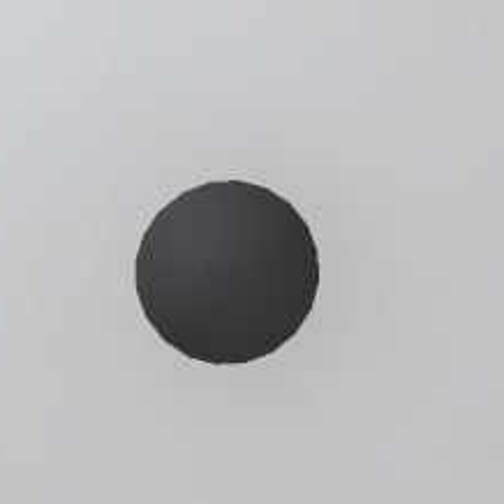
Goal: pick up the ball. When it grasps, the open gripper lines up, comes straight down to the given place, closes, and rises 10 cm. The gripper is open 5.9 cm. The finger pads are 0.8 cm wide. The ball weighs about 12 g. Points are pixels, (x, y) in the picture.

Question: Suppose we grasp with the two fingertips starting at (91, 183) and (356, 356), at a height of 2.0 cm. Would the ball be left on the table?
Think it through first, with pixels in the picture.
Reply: Way in: clear.
The fingers overlap it by 1.4 cm from their tips.
Width at the pads: 3.2 cm
Once gripped, the pads press on it about 10° from head-on.
Weight: about 12 g
Center of mass: (228, 271), 0.0 cm horizontally from the middle of where it's gripped
The pads can hold that.
Answer: No.
